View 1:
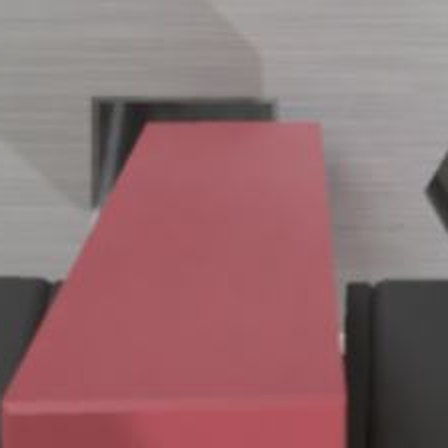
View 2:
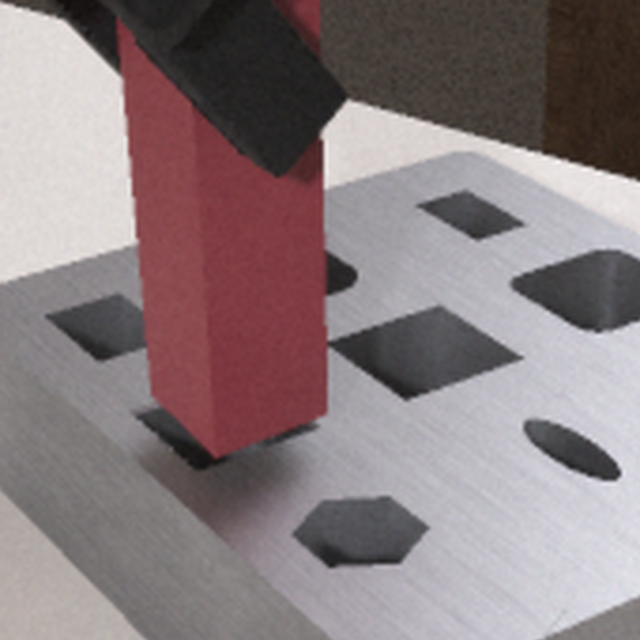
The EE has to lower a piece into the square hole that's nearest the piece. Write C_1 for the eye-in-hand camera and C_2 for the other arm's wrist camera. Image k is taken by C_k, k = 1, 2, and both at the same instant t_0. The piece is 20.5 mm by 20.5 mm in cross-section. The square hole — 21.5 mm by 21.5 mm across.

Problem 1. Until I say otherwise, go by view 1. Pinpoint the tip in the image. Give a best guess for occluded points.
[234, 205]
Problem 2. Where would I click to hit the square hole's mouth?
[184, 189]
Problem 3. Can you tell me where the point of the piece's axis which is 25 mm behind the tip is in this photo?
[225, 261]
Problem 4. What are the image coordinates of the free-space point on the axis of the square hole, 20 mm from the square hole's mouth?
[157, 222]
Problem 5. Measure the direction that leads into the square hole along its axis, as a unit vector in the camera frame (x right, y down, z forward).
[-0.02, -0.04, 1.00]
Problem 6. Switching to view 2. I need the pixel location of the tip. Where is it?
[239, 407]
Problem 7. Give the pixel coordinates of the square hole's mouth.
[223, 419]
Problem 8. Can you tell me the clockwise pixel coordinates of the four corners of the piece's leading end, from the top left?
[155, 398], [259, 359], [323, 416], [217, 457]
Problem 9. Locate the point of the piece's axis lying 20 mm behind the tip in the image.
[232, 298]
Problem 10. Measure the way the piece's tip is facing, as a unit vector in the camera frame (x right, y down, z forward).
[0.02, 0.77, 0.64]
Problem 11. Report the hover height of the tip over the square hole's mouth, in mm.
6
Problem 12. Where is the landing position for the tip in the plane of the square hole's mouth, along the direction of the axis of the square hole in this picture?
[241, 438]
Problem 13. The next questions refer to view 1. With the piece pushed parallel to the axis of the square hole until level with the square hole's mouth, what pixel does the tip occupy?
[240, 196]
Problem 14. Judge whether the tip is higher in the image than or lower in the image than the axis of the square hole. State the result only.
Lower
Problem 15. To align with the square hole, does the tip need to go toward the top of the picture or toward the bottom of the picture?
Up
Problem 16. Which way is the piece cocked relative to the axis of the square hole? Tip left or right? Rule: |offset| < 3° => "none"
Left
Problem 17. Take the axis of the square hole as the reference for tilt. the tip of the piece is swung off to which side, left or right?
left
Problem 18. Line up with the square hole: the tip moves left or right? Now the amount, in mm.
7 mm left
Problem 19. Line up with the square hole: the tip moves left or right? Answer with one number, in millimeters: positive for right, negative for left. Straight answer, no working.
-7
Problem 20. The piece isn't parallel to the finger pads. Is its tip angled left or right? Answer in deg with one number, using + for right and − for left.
-4.5
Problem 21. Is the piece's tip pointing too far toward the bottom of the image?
No
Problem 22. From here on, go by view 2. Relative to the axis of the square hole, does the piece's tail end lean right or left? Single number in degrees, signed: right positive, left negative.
0.2
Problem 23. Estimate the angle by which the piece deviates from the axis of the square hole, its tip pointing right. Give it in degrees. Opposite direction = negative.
-0.2
